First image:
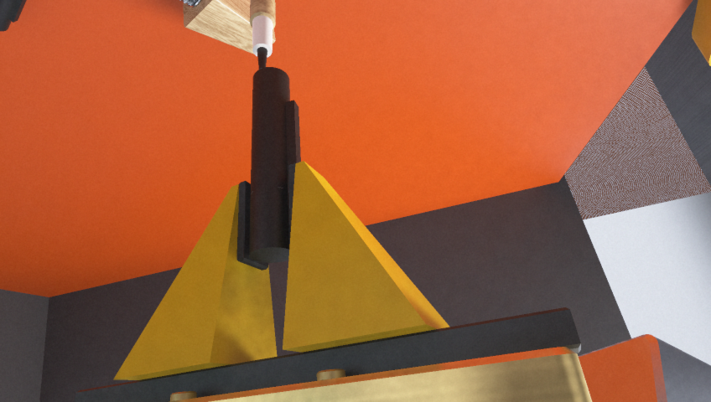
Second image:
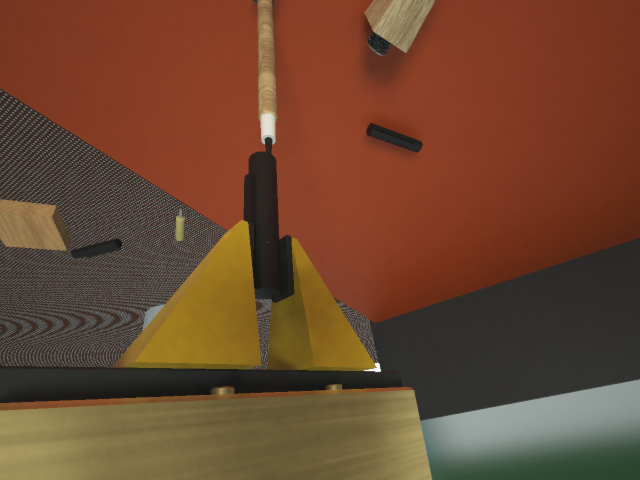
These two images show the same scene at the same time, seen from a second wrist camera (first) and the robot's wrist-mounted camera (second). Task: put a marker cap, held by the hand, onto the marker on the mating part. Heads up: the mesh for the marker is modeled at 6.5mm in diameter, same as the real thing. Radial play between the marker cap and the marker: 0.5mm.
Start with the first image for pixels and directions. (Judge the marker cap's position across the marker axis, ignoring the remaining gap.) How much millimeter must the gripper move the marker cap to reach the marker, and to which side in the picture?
2.7 mm to the left
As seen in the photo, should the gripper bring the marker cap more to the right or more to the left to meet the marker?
It should bring it more to the left.
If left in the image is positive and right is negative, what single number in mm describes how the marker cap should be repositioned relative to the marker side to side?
+2.7 mm
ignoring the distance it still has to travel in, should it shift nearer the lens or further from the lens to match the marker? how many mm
further from the lens, 1.8 mm
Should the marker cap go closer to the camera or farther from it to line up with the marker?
Farther
